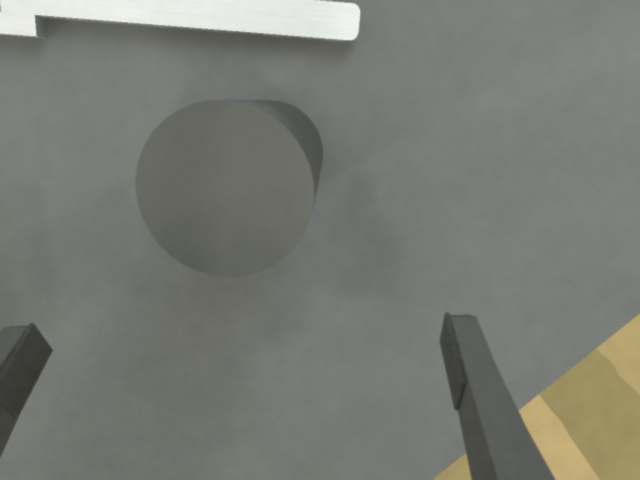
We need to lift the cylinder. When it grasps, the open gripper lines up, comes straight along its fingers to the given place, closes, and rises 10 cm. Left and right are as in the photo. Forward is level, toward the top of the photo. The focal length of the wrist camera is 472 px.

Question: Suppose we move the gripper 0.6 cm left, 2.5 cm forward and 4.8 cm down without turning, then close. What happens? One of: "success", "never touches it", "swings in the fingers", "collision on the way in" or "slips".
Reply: success

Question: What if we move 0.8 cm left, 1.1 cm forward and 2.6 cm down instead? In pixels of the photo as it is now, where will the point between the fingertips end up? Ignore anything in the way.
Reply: [227, 259]

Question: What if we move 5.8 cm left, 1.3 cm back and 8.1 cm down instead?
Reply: [142, 268]
